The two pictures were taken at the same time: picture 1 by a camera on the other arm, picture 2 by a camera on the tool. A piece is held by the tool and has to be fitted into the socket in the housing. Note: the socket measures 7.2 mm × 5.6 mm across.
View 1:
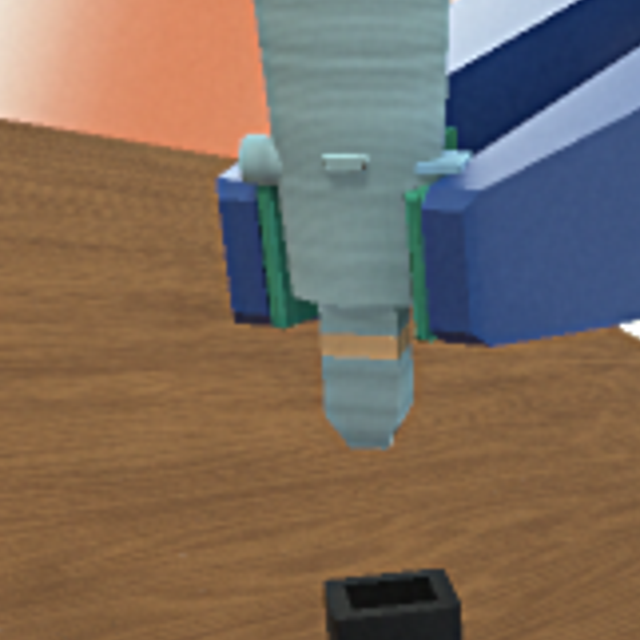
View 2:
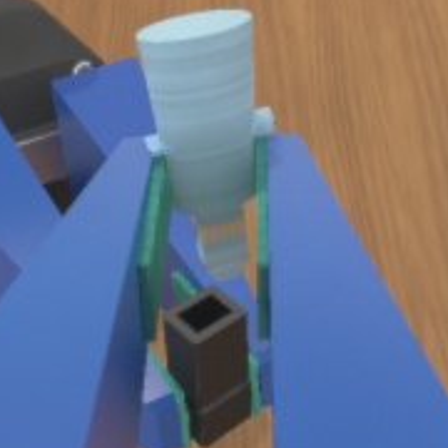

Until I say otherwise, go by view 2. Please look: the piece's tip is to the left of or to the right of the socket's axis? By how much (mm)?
Right, 4 mm
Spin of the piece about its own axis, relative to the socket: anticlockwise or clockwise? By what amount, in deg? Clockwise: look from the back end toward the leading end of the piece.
Clockwise, 23 deg
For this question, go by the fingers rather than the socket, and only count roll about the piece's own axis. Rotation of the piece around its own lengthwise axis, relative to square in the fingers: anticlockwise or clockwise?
Anticlockwise
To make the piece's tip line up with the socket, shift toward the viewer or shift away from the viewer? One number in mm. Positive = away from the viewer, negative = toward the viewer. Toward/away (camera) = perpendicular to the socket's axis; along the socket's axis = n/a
+5
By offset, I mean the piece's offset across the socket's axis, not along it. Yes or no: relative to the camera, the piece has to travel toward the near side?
No
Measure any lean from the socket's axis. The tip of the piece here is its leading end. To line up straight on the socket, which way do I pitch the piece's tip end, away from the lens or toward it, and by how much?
Away from the lens, 4°
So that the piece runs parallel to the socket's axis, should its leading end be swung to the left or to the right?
Left
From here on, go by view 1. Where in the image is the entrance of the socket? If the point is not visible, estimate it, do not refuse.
x=390, y=592
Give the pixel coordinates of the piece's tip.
x=371, y=443
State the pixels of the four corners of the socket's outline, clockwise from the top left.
x=343, y=585, x=427, y=576, x=439, y=600, x=352, y=610
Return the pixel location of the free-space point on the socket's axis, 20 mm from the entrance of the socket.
x=376, y=361
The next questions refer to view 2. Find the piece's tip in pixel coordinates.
x=225, y=273
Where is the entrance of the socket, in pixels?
x=204, y=313
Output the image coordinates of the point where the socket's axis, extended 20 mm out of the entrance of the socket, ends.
x=197, y=209
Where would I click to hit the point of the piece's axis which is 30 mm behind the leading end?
x=203, y=93
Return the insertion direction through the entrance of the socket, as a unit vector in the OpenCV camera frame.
[0.02, 0.88, 0.48]
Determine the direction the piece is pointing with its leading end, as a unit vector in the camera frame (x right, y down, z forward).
[0.08, 0.90, 0.42]
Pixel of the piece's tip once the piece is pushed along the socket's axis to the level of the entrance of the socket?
x=228, y=332
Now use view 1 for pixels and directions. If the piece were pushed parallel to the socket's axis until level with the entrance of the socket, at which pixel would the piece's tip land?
x=379, y=568
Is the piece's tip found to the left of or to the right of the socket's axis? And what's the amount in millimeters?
Left, 1 mm
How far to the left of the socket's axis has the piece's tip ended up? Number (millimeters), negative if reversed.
+1
